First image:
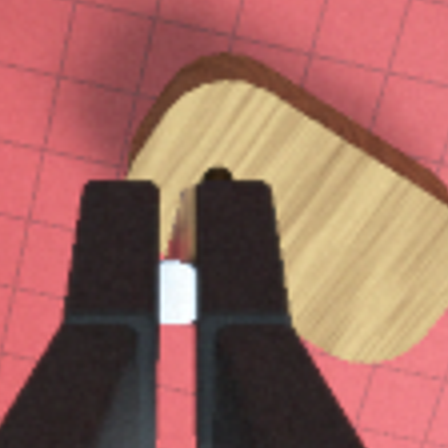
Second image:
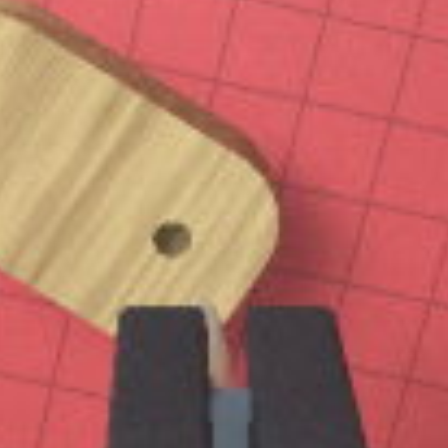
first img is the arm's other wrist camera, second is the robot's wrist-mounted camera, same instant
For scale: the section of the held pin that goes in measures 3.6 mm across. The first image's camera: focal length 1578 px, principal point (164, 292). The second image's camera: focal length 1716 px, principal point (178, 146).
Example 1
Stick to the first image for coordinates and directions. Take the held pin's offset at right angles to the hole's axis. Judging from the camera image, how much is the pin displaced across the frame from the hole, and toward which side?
2.9 mm toward the left

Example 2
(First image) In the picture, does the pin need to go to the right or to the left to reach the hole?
It needs to go to the right.

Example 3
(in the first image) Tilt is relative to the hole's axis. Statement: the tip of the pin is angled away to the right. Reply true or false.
true

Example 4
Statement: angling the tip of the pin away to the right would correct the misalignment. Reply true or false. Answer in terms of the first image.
false

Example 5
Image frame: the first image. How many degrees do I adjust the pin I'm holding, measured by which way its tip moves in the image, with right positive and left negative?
-5°

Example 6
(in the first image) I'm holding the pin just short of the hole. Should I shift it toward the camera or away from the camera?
I should shift it away from the camera.

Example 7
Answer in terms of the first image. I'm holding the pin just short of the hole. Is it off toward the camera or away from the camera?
It's off toward the camera.

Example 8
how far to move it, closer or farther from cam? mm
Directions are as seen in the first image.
farther, 4.0 mm
